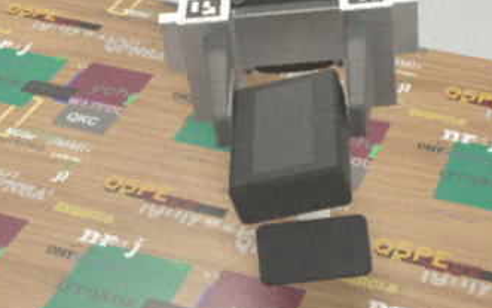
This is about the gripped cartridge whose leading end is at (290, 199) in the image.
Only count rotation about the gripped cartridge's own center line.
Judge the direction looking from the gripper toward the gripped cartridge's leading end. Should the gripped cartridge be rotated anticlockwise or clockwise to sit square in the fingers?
anticlockwise

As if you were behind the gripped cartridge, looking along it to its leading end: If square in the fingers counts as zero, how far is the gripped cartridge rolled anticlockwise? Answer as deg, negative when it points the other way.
-10

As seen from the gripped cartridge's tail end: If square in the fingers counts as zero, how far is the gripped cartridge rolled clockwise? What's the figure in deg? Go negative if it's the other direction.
10

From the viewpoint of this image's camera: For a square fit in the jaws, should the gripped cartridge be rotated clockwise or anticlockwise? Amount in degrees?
clockwise, 10°
